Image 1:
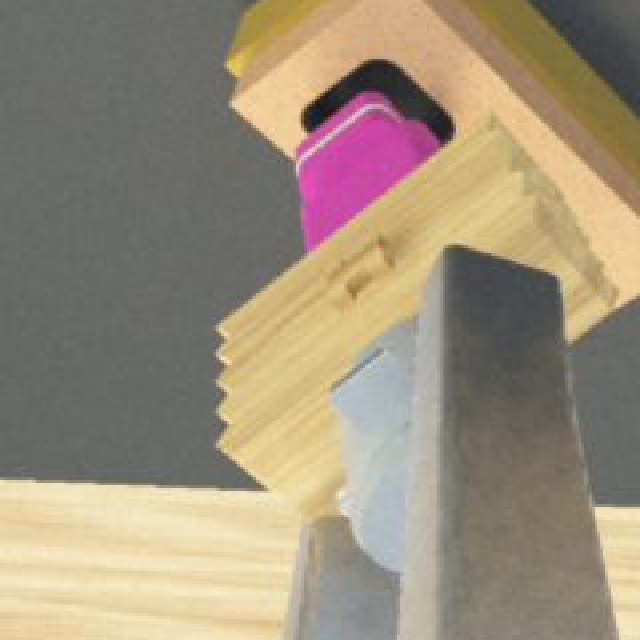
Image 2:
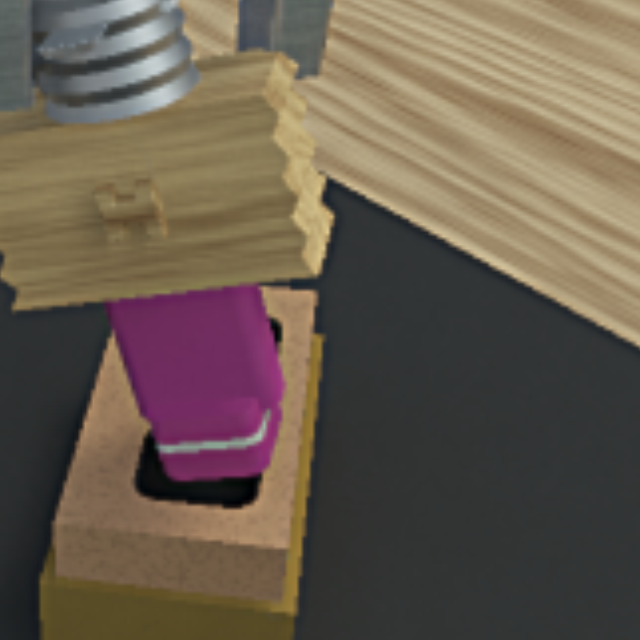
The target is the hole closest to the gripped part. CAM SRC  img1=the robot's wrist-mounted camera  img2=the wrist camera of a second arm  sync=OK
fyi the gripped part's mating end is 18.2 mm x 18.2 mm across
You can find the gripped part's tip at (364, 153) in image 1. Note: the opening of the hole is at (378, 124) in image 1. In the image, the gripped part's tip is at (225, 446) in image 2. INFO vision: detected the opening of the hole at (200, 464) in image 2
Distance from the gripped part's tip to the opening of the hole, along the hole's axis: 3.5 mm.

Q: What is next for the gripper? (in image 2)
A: Swing the gripped part's rear end 16° right, pivoting on its tip. Turn it 4° counterclockwise, as seen from its rear end. Move the gripped part 4.0 mm left and 1.0 mm closer to the camera. Then slide it straight in.

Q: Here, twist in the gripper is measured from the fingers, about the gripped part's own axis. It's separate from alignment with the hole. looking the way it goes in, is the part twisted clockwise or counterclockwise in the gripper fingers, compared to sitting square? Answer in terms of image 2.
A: clockwise

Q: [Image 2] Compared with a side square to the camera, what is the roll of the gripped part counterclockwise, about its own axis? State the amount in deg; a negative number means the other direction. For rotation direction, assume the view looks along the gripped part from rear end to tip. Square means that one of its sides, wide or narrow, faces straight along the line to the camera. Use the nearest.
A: -20
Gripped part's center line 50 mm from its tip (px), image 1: (407, 315)
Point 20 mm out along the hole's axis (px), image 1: (366, 198)
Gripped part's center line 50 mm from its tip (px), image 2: (148, 183)
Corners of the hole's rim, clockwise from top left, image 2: (152, 424), (263, 435), (252, 507), (135, 494)
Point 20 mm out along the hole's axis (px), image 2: (205, 367)
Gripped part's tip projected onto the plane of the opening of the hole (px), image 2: (224, 462)
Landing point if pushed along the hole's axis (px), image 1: (366, 141)

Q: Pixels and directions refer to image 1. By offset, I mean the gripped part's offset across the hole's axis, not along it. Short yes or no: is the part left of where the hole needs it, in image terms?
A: Yes

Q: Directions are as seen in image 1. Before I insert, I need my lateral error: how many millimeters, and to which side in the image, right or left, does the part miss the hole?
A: 1.5 mm, left

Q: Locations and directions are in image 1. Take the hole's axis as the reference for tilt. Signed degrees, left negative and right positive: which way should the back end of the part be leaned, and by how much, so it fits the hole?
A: -10°

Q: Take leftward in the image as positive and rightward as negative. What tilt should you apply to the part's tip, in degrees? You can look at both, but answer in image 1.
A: -10°
